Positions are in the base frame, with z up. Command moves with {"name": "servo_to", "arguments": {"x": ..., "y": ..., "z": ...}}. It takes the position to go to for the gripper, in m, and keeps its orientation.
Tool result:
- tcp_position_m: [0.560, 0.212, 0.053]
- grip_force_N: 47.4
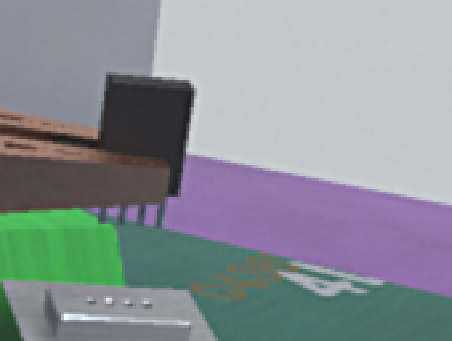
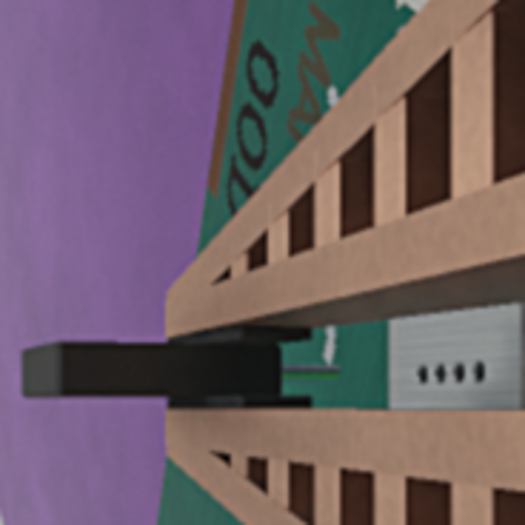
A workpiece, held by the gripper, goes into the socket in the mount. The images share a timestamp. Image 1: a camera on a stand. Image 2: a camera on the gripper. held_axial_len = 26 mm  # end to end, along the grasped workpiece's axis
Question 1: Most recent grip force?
47.4 N
